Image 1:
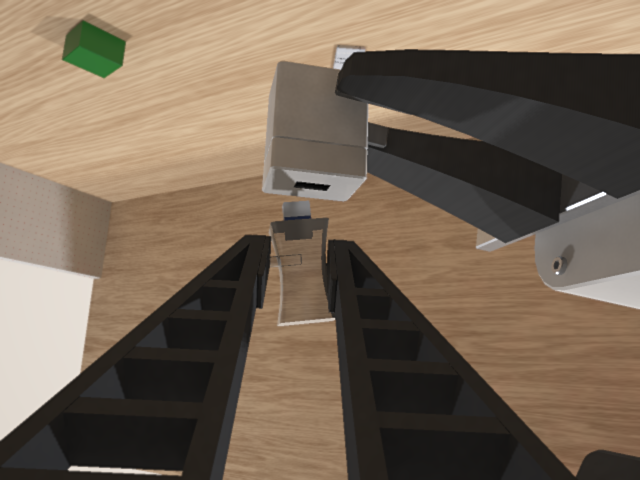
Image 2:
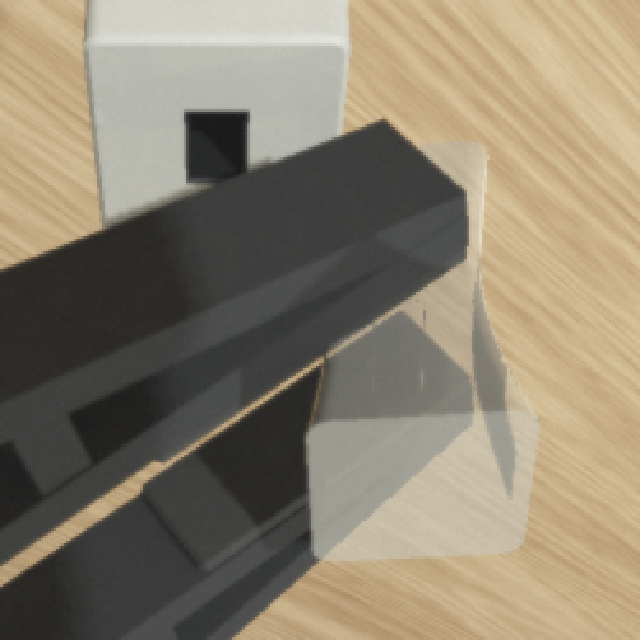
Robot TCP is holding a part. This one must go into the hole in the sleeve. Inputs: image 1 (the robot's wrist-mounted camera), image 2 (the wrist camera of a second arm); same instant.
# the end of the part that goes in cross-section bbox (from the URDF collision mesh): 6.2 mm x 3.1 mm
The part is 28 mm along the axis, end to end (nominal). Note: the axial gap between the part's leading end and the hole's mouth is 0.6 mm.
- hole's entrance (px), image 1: (311, 186)
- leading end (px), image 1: (295, 203)
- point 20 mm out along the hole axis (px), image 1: (307, 277)
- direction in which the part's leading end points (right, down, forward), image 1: [-0.10, -0.98, 0.19]
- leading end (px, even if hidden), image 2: (382, 170)
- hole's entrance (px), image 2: (216, 148)
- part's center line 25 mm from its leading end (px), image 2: (415, 452)
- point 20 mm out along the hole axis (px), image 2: (216, 395)
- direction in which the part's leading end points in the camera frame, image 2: [0.00, -0.76, 0.64]
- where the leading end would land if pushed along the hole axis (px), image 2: (381, 163)
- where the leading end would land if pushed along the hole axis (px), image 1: (295, 200)
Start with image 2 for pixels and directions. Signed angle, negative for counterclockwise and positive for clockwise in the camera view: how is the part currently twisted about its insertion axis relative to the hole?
-4.8°
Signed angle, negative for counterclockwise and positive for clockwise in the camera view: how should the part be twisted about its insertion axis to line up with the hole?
4.8°
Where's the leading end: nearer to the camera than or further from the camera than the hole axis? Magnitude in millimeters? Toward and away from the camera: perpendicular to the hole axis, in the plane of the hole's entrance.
further, 2.4 mm
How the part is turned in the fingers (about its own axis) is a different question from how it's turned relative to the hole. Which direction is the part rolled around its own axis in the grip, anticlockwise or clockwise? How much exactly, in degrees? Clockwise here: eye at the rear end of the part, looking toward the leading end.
clockwise, 4.7°
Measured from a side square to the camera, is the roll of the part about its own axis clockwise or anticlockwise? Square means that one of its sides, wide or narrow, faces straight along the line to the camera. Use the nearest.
clockwise
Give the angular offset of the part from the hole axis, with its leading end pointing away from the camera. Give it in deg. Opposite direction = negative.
8.8
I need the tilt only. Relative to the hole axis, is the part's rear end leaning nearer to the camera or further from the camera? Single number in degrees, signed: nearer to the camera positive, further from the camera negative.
8.8
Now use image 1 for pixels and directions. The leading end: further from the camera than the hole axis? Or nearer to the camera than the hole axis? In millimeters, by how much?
further, 11.0 mm
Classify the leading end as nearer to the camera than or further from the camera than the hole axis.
further
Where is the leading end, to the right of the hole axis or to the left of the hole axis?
left
